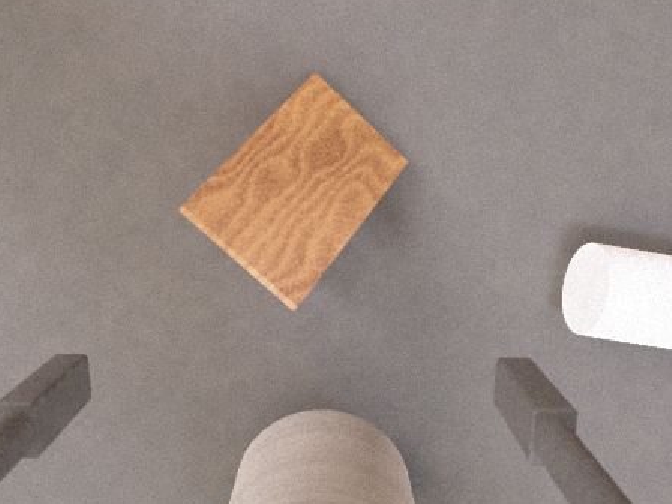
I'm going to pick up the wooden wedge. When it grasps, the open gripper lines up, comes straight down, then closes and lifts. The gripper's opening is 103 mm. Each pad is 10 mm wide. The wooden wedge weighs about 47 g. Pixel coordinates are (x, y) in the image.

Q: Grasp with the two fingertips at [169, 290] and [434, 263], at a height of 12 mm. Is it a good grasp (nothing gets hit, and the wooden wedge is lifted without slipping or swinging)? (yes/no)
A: no
